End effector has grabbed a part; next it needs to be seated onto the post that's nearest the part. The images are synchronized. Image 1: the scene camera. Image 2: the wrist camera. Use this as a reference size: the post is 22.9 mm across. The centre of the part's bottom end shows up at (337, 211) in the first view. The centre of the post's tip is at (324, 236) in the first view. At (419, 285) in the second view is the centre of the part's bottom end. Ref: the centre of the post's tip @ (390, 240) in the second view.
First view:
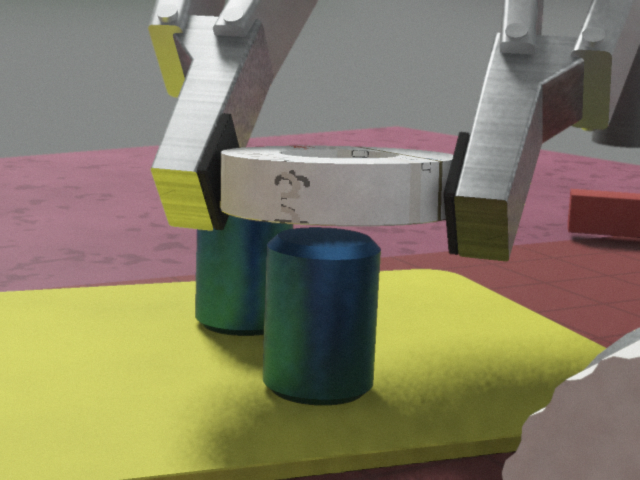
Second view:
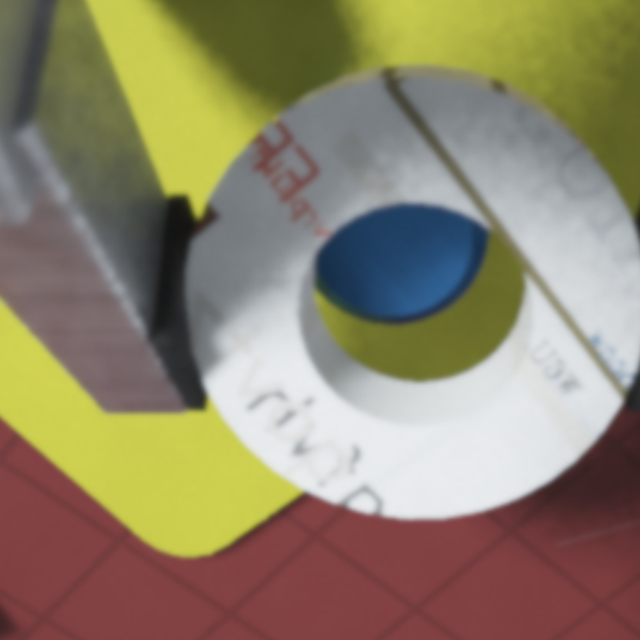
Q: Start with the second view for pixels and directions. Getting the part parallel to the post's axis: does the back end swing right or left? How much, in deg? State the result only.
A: Right, 2.5 degrees
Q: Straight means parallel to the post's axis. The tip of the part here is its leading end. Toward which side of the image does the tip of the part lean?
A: Right
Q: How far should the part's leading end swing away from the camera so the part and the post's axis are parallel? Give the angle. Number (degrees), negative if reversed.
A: -3.4
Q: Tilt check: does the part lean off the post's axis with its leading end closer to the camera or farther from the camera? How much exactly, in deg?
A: Farther, 3.4 degrees
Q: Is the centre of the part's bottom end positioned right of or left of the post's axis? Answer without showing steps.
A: Right
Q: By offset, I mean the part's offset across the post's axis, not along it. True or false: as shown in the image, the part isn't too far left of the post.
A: True
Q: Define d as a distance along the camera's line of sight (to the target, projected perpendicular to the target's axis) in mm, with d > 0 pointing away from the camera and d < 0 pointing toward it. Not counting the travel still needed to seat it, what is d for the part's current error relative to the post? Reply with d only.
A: 3.0
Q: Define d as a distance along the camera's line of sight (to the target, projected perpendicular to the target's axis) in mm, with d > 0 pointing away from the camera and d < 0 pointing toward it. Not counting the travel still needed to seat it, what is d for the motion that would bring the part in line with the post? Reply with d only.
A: -3.0
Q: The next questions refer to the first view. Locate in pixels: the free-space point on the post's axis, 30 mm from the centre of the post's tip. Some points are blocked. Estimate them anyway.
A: (331, 86)
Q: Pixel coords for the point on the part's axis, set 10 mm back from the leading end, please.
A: (339, 160)
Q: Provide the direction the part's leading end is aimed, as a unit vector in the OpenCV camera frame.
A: [-0.02, 0.99, 0.14]
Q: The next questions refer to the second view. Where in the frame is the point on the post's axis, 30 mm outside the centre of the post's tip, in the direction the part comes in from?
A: (382, 353)
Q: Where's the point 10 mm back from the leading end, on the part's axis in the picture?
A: (415, 316)
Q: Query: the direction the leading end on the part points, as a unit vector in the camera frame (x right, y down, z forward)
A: [0.03, -0.43, 0.90]
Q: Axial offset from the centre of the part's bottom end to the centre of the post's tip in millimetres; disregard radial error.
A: 6.1 mm
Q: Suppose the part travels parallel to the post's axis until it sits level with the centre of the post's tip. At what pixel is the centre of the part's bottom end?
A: (419, 265)
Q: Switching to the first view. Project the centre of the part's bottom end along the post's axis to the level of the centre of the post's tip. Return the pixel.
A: (336, 241)
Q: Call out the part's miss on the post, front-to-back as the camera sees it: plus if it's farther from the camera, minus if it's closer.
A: -3.8 mm
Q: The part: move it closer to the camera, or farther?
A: Farther
